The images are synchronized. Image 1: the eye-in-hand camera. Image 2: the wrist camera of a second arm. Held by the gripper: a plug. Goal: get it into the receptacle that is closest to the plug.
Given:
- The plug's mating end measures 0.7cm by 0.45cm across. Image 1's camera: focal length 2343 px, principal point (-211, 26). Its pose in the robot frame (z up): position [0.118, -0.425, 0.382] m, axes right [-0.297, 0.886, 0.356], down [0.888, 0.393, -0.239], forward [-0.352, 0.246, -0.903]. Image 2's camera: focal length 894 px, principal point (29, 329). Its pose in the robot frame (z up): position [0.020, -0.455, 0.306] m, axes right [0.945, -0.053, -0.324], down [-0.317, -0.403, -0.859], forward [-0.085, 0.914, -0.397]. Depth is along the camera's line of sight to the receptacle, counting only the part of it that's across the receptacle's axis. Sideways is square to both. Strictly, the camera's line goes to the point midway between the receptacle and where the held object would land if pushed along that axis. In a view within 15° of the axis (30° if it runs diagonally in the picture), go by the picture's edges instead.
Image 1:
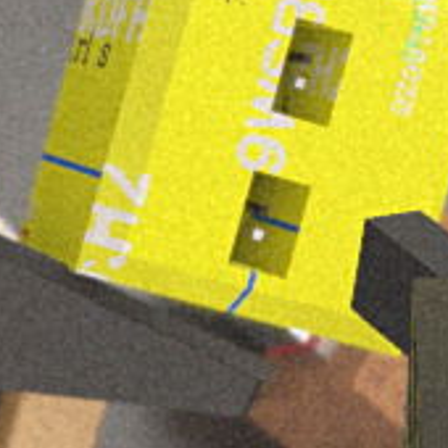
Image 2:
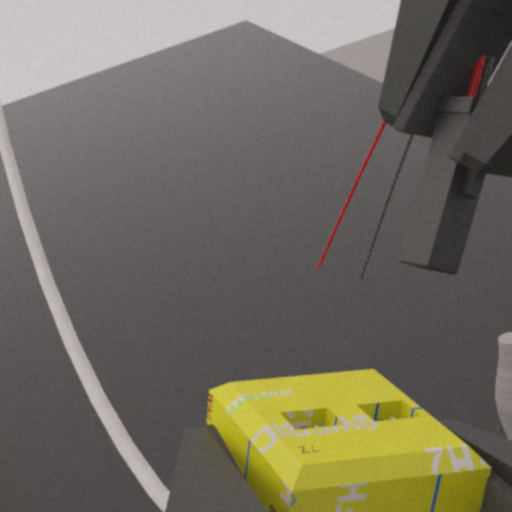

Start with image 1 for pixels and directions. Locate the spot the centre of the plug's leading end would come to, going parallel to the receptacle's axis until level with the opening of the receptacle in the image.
(235, 209)
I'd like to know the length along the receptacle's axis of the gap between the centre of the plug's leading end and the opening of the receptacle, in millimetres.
23.7 mm
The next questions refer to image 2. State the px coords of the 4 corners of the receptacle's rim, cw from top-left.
(356, 404), (402, 400), (422, 416), (374, 421)
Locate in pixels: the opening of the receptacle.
(388, 410)
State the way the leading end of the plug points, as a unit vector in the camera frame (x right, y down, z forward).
[-0.22, 0.97, 0.12]
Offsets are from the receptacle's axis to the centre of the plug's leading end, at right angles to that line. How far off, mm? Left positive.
-1.5 mm
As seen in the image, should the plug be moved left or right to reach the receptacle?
Left
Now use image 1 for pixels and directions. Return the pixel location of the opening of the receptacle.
(269, 225)
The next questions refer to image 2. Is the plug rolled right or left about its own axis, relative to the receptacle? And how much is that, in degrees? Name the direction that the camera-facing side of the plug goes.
right, 19.1 degrees
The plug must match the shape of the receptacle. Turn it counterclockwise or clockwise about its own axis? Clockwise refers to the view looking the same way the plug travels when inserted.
clockwise
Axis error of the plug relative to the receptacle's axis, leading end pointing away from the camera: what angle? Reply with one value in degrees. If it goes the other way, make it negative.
-20.2
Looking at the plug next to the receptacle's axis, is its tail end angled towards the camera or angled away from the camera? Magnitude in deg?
away, 20.2 degrees
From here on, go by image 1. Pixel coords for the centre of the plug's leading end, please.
(382, 257)
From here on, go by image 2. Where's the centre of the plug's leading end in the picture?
(427, 268)
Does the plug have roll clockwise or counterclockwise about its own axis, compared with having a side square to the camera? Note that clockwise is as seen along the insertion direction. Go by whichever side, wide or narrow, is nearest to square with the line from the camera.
clockwise
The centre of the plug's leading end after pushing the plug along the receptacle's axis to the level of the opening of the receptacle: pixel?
(398, 421)
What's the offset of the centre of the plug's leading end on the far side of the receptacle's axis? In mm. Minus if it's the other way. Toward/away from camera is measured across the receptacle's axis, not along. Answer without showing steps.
-2.9
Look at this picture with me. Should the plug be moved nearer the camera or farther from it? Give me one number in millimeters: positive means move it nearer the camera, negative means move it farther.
-2.9 mm
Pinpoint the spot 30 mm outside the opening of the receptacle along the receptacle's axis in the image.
(424, 217)
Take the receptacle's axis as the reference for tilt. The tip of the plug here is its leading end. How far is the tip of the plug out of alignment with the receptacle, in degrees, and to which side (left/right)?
4.8 degrees, left
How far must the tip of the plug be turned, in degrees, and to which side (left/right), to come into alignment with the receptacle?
4.8 degrees, right
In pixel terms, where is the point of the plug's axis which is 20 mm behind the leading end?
(468, 122)
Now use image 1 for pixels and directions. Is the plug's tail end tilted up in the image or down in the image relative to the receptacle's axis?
down
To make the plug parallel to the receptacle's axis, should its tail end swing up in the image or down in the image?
up
